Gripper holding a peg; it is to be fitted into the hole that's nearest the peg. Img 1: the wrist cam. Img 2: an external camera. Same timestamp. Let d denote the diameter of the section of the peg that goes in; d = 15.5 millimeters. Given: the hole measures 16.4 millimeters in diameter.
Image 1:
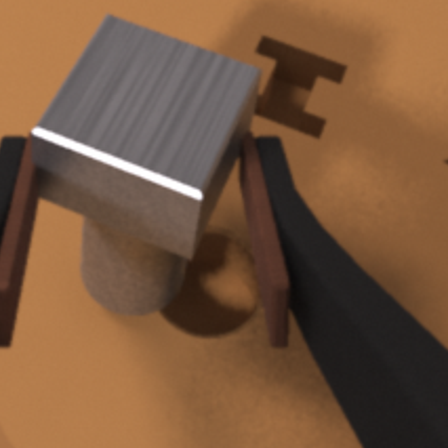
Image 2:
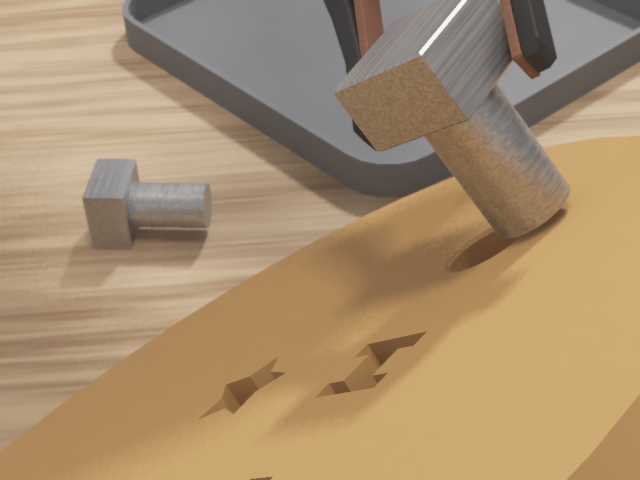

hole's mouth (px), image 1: (208, 280)
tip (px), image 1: (132, 268)
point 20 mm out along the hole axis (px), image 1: (217, 220)
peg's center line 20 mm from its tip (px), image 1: (141, 188)
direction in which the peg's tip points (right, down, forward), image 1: [-0.07, 0.73, 0.68]
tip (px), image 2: (533, 209)
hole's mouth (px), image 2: (486, 244)
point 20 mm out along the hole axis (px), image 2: (431, 153)
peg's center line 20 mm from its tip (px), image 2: (470, 124)
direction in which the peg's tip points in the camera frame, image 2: [0.60, 0.74, 0.31]
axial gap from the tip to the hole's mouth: 0.0025 m
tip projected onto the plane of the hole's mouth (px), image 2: (540, 221)
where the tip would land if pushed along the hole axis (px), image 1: (132, 275)

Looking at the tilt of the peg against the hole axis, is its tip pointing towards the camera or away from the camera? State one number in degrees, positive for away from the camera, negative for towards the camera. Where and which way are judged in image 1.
-8

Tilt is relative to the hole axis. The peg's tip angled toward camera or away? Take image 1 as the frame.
toward

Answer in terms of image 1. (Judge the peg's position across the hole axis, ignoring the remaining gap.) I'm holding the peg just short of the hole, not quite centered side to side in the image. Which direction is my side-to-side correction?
Rightward.

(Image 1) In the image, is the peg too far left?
Yes

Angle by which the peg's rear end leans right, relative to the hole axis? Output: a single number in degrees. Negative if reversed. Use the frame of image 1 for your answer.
+1

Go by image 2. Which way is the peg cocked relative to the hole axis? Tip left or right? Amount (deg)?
5° right

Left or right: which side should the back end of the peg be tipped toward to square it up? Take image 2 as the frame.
Right
